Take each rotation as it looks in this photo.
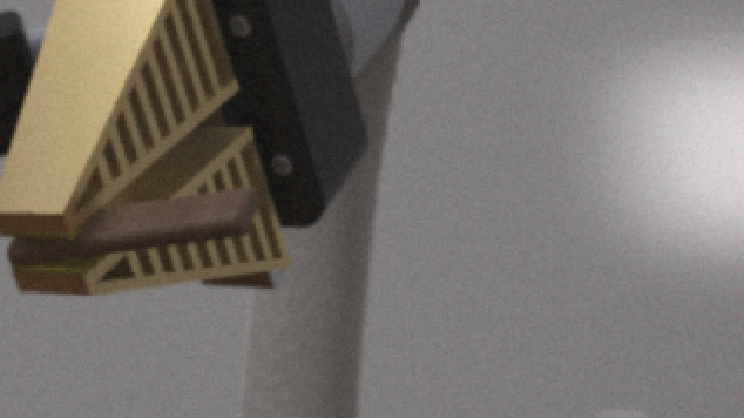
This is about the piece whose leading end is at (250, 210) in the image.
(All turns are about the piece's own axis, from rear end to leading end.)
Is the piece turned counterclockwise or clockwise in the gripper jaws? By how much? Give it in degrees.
Counterclockwise, 9°
